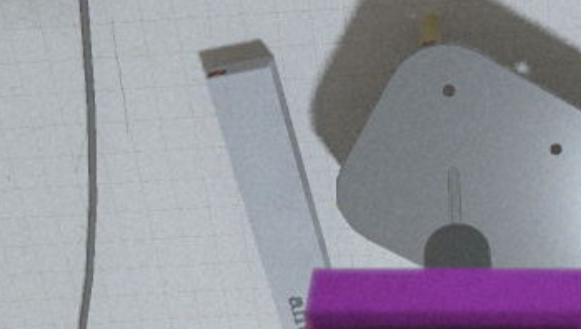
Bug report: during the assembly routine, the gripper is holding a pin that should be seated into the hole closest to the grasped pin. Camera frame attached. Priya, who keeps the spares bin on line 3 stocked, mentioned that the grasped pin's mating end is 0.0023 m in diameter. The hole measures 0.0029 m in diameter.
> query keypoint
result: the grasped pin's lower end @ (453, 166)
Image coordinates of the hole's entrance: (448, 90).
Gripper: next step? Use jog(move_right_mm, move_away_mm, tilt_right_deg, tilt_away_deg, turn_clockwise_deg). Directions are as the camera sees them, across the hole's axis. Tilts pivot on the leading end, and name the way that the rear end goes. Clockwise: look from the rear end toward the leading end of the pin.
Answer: jog(-0.3, 0.0, 0, 0, 0)

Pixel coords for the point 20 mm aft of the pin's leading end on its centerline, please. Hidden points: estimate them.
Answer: (455, 208)

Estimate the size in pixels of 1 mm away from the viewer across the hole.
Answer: 4.3

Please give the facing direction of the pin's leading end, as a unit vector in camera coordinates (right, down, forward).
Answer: [0.00, -0.54, 0.84]

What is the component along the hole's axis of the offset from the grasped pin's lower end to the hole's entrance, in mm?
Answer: 46.0 mm

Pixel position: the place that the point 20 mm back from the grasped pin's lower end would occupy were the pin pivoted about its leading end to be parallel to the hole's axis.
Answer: (454, 208)

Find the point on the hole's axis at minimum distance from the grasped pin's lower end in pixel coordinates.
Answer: (451, 166)

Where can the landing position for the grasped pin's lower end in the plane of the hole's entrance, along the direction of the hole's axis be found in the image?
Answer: (449, 90)
